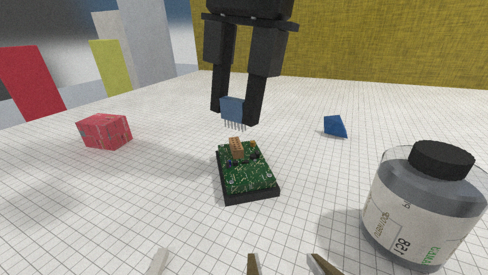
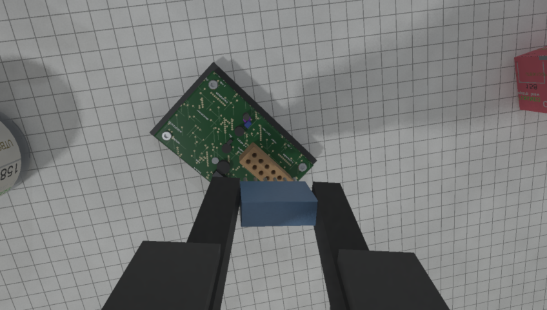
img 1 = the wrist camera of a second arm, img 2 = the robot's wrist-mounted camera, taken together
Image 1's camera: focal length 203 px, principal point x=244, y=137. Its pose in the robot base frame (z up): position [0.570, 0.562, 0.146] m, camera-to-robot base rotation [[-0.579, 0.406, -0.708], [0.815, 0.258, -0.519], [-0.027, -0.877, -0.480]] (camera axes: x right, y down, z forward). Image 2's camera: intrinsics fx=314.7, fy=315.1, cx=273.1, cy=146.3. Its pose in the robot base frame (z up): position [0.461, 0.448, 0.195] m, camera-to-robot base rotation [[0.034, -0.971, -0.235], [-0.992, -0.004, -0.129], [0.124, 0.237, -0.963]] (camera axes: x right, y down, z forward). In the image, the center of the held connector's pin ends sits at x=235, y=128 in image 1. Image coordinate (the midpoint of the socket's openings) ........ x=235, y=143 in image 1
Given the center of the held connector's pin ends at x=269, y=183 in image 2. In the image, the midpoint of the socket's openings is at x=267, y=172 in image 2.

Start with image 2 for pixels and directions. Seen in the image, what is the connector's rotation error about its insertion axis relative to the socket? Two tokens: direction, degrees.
anticlockwise 41.1
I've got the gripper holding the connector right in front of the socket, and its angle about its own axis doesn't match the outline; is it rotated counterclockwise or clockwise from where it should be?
It's rotated 41.1° counterclockwise from where it should be.
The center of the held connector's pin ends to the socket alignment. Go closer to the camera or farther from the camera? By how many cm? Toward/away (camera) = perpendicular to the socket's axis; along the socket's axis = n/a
farther, 0.1 cm
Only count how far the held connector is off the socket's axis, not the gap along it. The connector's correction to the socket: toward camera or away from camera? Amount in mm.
Away from camera, 1 mm.
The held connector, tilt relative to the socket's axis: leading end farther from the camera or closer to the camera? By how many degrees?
closer, 0.3 degrees
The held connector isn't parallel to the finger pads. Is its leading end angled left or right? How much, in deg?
left, 6.8 degrees
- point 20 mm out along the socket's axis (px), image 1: x=235, y=128
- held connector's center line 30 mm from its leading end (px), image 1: x=233, y=103
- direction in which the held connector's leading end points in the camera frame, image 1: [0.03, 0.88, 0.47]
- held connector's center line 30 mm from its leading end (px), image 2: x=277, y=208
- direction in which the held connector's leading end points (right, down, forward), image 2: [-0.13, -0.24, 0.96]
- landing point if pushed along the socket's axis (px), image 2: x=265, y=171
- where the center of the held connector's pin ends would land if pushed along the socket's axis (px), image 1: x=236, y=143
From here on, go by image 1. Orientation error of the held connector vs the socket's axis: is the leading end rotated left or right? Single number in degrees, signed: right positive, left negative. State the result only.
0.2
